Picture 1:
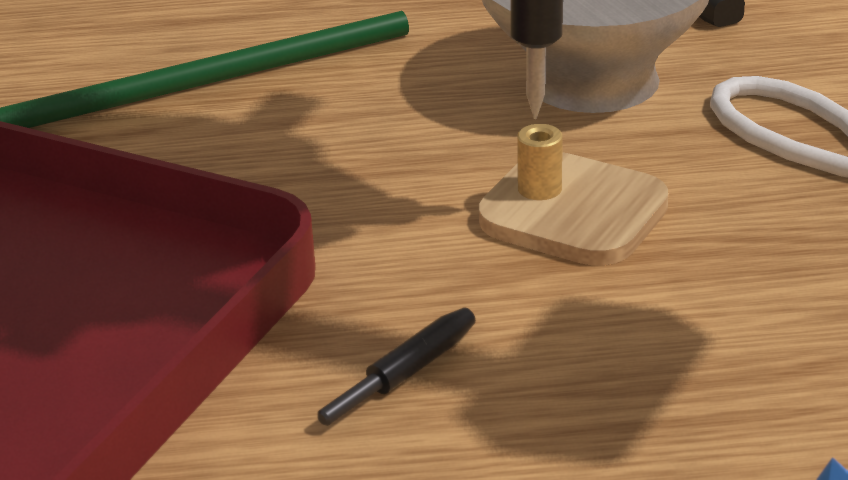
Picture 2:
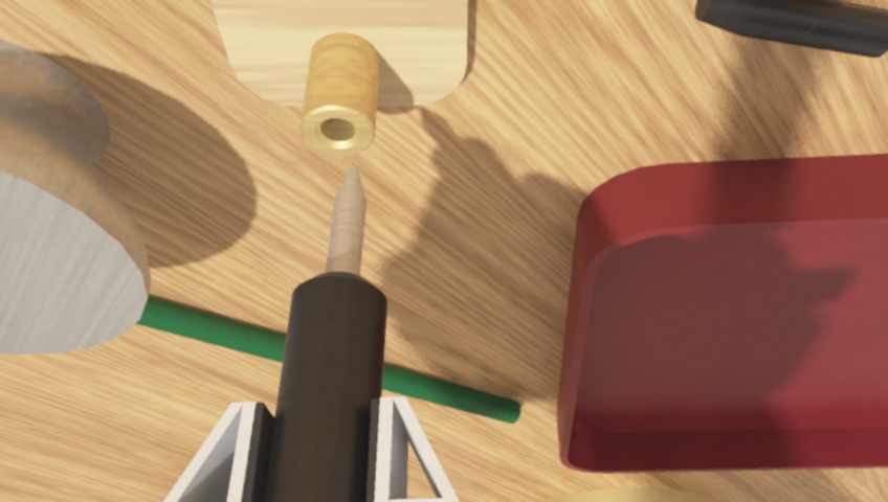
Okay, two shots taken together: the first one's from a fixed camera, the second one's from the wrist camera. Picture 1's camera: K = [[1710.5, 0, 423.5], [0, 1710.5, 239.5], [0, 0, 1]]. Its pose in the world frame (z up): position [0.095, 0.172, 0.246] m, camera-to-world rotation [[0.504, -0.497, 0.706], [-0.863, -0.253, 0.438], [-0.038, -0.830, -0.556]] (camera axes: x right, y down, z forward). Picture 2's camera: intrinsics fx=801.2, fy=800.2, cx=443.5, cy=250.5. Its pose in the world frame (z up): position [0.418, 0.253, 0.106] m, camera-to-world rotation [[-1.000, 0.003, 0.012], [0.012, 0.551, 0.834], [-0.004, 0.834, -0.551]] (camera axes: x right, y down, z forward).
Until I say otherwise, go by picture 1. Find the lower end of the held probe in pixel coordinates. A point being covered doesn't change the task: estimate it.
[535, 118]

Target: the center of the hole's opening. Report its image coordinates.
[539, 134]

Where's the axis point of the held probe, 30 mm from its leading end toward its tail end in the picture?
[536, 11]

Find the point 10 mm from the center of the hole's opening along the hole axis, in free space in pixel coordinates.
[539, 100]

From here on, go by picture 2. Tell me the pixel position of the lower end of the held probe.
[354, 163]

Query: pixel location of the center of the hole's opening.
[337, 133]

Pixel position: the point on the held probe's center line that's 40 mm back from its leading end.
[328, 411]

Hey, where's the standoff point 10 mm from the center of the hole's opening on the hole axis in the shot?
[332, 184]

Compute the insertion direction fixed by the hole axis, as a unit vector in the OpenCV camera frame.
[0.00, -0.83, 0.55]

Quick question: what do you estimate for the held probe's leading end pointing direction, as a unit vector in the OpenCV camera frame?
[0.02, -0.83, 0.56]

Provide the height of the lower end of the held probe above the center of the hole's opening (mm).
6 mm

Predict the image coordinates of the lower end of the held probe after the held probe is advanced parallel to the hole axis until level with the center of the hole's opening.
[356, 132]

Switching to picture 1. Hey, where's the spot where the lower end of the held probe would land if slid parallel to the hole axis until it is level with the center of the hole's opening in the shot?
[535, 139]

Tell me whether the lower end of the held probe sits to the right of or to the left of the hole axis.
Left

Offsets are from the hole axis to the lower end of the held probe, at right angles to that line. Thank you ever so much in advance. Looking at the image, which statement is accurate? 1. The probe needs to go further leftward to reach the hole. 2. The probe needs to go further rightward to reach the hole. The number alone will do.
2

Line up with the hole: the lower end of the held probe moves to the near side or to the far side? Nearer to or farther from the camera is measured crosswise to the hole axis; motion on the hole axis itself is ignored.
Far side

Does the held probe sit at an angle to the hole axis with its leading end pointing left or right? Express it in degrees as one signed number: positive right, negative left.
-1

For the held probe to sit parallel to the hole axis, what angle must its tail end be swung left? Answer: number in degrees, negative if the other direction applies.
+1

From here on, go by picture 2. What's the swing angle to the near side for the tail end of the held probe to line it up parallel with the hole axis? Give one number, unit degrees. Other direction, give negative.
0

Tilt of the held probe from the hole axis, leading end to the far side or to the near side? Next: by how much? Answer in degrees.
0 degrees

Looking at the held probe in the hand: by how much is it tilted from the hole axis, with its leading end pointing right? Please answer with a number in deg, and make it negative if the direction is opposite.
+1

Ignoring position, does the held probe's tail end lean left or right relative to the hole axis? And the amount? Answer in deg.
Left, 1 degree
